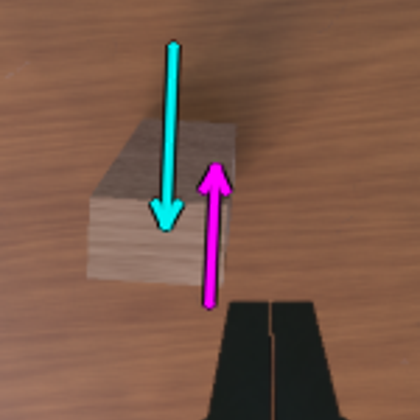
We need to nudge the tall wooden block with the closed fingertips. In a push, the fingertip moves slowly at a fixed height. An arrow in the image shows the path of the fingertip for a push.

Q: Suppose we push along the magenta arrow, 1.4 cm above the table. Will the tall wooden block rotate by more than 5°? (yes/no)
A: yes

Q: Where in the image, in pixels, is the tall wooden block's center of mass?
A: [175, 187]

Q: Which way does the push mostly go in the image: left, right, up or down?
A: up

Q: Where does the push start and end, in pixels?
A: From [209, 304] to [216, 168]
